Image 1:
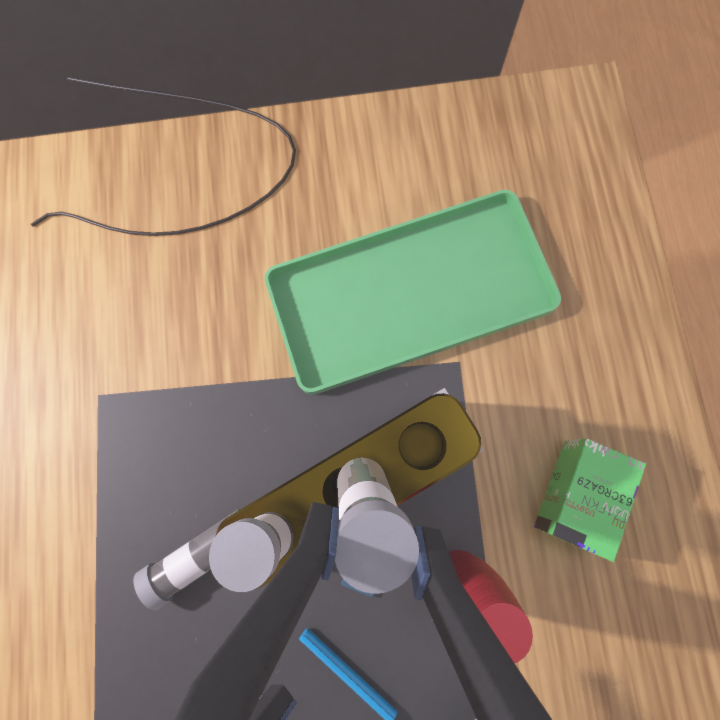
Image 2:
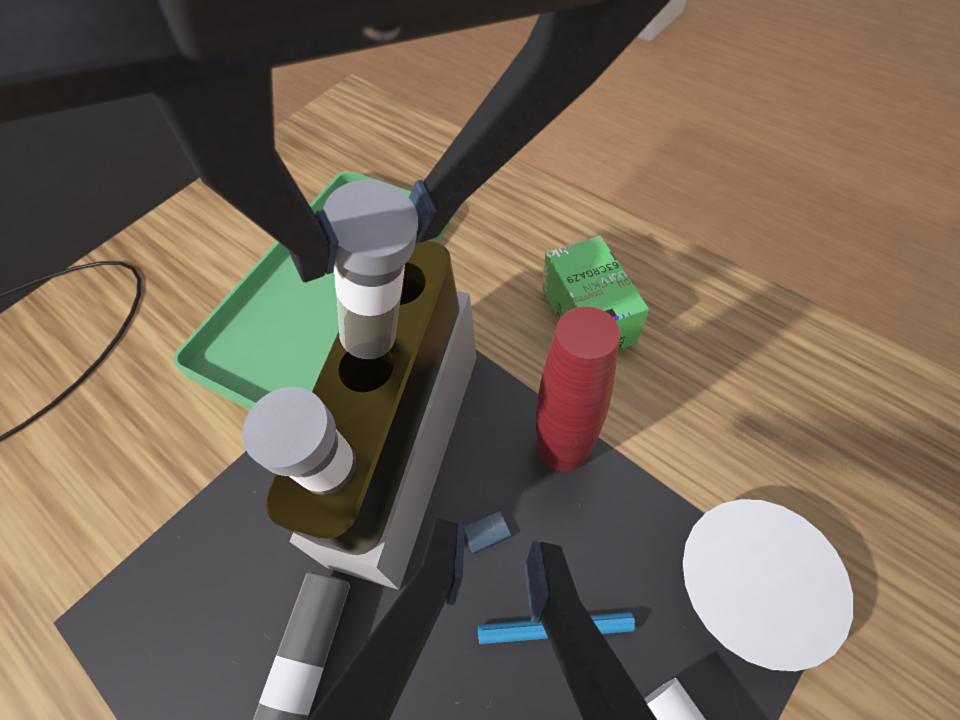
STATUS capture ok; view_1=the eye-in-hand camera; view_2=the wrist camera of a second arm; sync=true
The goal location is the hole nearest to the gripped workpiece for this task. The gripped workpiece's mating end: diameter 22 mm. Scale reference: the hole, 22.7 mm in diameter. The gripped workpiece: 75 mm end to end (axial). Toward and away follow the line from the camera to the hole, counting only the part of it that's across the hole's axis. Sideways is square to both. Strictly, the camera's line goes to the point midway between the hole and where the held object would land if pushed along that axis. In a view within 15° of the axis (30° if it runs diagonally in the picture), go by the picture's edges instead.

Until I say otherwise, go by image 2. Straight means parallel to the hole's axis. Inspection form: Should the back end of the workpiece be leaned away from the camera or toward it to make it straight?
The back end should be leaned 10° away from the camera.
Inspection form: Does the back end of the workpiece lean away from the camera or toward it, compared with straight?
The back end leans 10° toward the camera.
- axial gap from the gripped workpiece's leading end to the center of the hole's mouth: 9 mm
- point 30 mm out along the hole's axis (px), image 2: (345, 330)
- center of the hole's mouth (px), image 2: (366, 366)
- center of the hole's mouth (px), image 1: (346, 491)
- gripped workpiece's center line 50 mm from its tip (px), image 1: (370, 521)
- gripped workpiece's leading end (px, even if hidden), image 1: (361, 480)
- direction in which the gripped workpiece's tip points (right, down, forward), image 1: [-0.06, -0.06, 1.00]
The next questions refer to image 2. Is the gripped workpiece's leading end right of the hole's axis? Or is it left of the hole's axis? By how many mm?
right, 6 mm
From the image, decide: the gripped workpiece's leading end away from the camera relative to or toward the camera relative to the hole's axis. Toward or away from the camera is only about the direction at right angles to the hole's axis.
away
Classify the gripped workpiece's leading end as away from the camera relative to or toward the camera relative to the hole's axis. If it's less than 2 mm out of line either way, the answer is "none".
away
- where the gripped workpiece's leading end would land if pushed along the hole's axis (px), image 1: (363, 479)
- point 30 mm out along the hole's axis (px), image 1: (337, 498)
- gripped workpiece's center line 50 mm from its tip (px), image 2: (369, 266)
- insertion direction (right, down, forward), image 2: [0.07, 0.45, 0.89]
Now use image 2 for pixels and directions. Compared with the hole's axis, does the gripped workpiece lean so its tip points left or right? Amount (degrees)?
left, 12°
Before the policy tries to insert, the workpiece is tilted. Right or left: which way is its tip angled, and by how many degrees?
Left, 12 degrees
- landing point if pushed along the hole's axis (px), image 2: (373, 345)
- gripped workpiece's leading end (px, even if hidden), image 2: (367, 335)
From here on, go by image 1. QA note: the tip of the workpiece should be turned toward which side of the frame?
Right
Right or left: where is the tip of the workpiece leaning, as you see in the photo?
left
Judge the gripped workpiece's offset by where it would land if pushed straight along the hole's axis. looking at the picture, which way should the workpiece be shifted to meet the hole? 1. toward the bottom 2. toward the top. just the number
1
